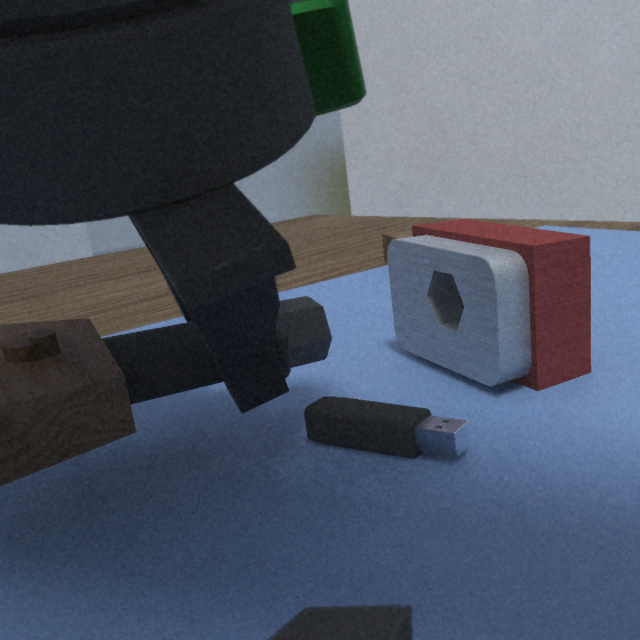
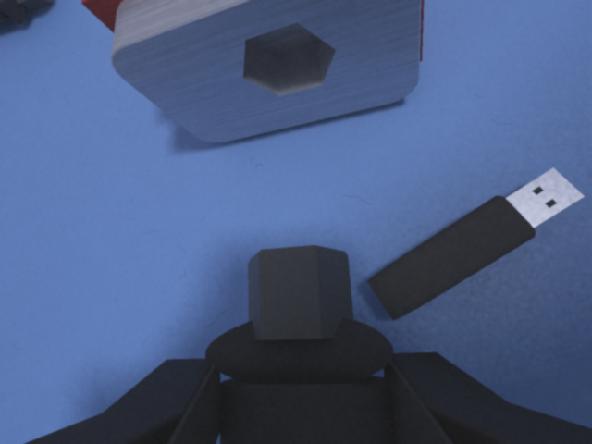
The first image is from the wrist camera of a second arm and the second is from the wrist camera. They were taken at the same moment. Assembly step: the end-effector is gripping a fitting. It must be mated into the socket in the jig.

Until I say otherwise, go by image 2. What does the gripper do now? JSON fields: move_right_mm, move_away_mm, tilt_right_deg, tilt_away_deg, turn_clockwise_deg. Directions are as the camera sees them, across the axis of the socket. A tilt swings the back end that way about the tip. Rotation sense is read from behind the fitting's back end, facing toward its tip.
{"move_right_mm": 0.0, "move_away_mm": 0.3, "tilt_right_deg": 0, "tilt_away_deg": 0, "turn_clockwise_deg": -8}
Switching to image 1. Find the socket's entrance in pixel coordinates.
[445, 300]
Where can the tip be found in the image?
[318, 327]
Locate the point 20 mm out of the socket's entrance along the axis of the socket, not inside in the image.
[392, 312]
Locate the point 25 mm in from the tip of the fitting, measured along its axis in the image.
[230, 346]
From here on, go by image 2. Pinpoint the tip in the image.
[296, 255]
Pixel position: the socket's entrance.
[287, 64]
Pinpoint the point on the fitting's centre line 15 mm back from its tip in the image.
[300, 336]
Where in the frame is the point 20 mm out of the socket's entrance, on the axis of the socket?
[291, 141]
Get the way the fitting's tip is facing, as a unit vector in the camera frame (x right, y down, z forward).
[-0.04, -0.96, 0.27]
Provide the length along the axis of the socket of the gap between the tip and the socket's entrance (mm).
44.8
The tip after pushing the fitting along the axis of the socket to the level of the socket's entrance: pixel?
[287, 63]
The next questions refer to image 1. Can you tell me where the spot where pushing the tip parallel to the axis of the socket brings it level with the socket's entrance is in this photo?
[445, 300]
